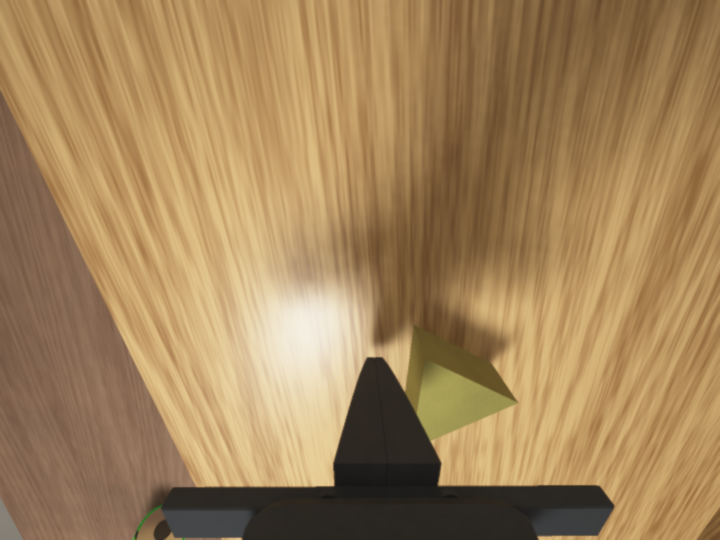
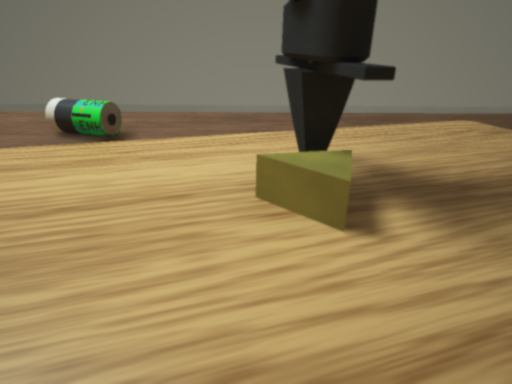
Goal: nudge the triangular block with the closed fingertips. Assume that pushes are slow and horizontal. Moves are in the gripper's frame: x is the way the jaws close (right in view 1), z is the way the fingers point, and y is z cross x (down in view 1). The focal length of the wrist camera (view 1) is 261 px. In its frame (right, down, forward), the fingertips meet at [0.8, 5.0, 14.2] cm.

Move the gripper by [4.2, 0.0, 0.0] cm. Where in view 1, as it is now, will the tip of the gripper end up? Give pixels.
[452, 362]

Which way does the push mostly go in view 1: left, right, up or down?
right

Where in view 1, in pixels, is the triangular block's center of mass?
[442, 384]

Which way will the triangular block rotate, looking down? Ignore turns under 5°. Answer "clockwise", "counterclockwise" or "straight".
clockwise

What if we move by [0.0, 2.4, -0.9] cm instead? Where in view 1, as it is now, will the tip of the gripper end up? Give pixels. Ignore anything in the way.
[374, 408]

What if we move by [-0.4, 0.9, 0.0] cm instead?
[366, 375]
